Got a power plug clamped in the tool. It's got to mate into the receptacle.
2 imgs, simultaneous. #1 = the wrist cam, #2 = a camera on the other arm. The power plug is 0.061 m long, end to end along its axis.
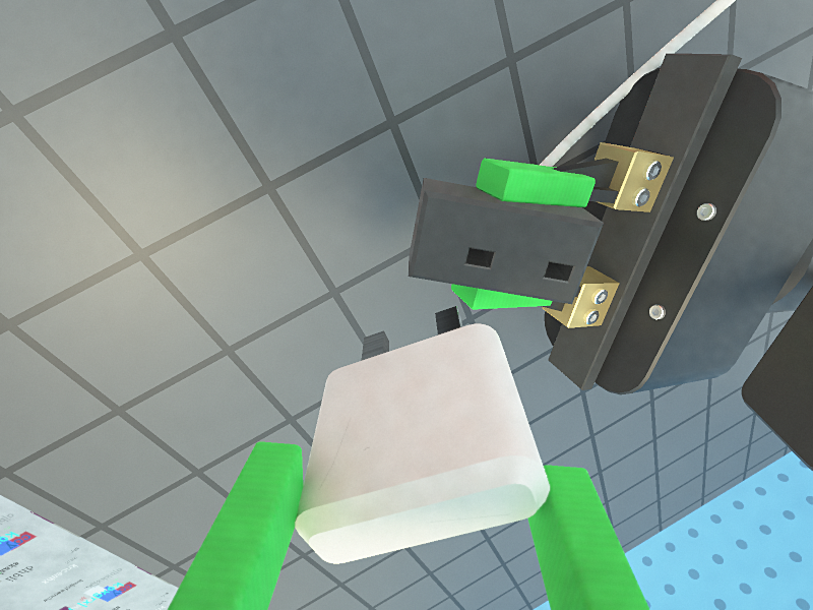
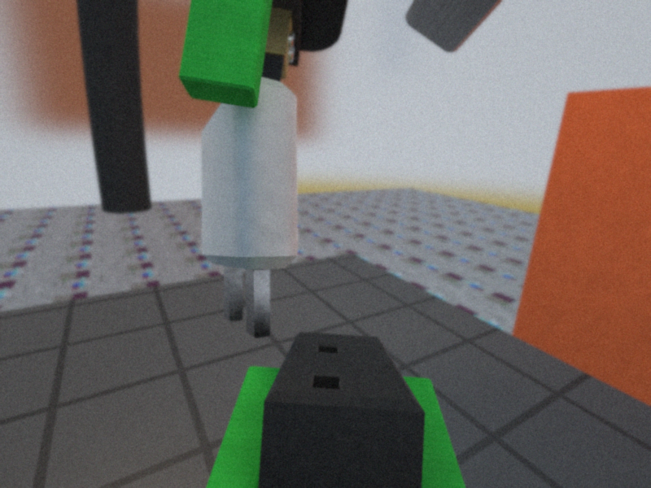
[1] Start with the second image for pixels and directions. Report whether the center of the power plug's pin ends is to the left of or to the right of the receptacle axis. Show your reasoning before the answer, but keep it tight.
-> Tip at [244, 326], receptacle at [327, 361]
Gap along the axis ≈ 0.9 mm
Pushed straight in, it lands at [244, 329]
Its miss has a component of 83.1 px left
Scale that way ≈ 4.21 px/mm
Offset = 83.1 / 4.21 = 19.7 mm
Answer: Left

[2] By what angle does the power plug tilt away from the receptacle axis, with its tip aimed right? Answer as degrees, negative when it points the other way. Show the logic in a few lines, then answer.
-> Tip at [244, 326]
50 mm back along its center line: [243, 146]
If it were straight, that would be at [257, 149]
The difference has a component of 13.7 px left
At about 3.63 px/mm, that's 13.7 / 3.63 = 3.8 mm
Its back end leans asin(3.8 / 50) = 4° that way, so its tip points right
Answer: 4

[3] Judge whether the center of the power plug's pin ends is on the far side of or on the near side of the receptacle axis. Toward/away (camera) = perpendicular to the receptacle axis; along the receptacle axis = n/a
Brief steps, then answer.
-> The second image: tip at [244, 326], receptacle at [327, 361]
The first image: tip at [411, 326], receptacle at [519, 265]
Let g be the gap along the axis, d the offset away from the second image's camera, and s the offset to the right in the second image
s ≈ -19.8 mm
In the second image it looks 7.7 mm out along the axis: 0.96 g + 0.27 d + 0.04 s = 7.7
In the first image it looks -34.5 mm across the axis (right is positive): -0.81 d + 0.58 s = -34.5
Solving: g = 0.9 mm, d = 28.4 mm
Answer: Far side

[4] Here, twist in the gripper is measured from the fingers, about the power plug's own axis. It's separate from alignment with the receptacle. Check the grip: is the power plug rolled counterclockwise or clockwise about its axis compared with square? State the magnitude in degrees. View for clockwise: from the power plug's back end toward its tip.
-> 25° counterclockwise

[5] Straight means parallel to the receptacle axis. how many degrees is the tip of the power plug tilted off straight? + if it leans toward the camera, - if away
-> -2°

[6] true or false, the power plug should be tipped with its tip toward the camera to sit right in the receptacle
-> true

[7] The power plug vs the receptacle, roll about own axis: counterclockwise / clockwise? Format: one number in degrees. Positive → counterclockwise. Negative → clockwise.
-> 32

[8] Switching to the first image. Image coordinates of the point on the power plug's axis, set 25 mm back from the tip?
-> [414, 384]

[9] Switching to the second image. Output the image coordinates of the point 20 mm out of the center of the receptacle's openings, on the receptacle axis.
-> [333, 263]

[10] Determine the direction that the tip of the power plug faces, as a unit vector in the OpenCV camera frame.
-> [0.01, 1.00, -0.01]

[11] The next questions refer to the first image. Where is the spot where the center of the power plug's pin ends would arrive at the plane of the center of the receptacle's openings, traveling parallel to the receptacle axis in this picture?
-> [411, 324]

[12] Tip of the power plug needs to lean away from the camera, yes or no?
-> Yes

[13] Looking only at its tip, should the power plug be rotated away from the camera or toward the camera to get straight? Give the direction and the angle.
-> Away from the camera, 5°
